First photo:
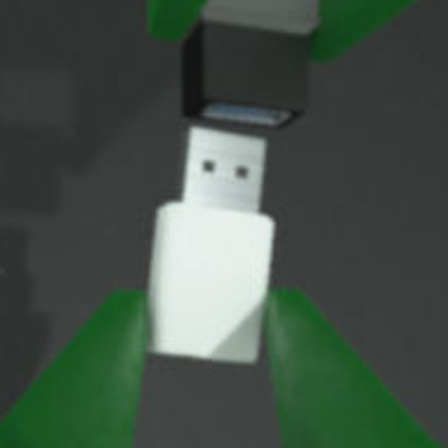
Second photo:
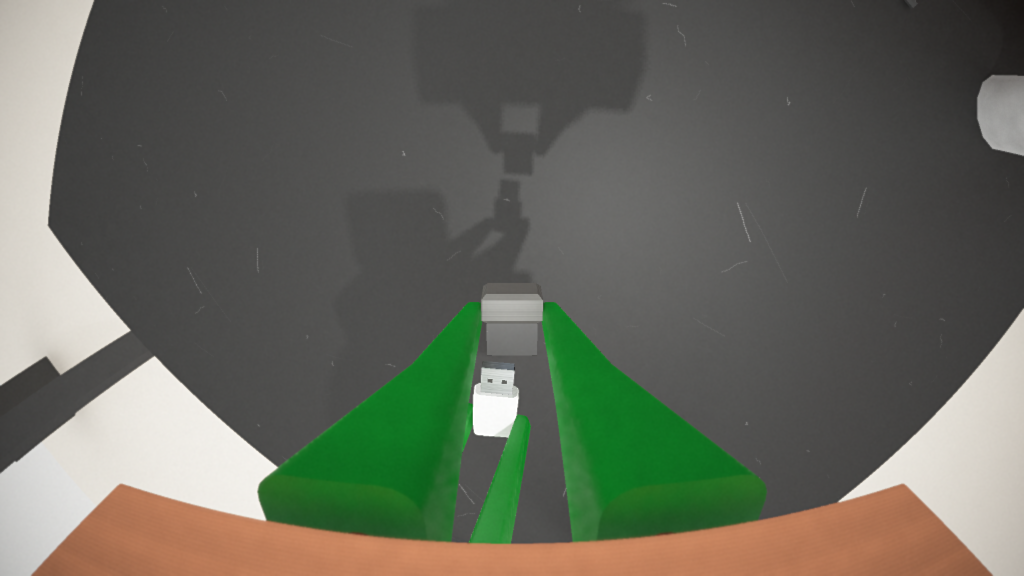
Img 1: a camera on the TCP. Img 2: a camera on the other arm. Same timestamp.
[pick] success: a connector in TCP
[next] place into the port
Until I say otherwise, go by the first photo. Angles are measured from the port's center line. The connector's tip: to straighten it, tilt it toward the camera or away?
Away, by 4°.

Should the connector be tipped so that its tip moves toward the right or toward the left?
Its tip should move toward the left.

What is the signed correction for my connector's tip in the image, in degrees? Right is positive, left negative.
-7°

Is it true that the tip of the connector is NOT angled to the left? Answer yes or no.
yes

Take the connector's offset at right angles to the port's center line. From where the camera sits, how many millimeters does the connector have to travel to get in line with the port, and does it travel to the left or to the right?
3.3 mm, to the right

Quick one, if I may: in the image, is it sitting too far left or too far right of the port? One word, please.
left

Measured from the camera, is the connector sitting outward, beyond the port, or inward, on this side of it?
Inward

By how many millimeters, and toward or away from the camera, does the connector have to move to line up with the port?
4.9 mm away from the camera.

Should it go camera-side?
No.
